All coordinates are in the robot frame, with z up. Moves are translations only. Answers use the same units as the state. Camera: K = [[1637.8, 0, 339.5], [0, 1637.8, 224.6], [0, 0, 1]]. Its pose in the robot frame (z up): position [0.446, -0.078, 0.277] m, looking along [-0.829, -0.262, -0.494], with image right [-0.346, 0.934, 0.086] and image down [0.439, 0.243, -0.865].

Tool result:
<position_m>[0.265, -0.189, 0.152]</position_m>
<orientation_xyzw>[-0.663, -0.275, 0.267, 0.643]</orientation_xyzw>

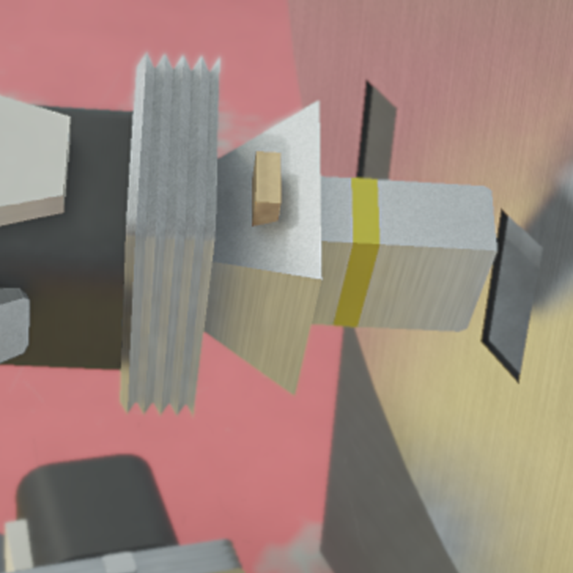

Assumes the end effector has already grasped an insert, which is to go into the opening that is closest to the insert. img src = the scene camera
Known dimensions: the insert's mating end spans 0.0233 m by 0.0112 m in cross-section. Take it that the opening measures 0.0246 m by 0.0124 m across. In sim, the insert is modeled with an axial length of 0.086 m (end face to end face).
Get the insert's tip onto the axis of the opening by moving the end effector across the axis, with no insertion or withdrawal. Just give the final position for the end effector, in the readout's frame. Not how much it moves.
[0.266, -0.188, 0.145]
